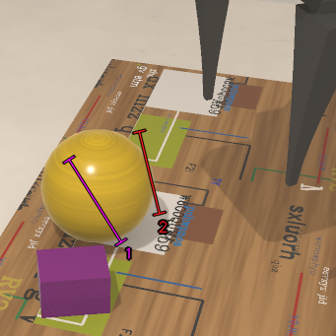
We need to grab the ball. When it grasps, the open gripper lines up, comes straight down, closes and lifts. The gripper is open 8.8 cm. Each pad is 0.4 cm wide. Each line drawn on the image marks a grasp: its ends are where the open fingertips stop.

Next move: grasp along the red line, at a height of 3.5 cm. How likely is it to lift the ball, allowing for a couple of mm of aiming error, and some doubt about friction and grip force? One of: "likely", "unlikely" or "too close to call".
unlikely
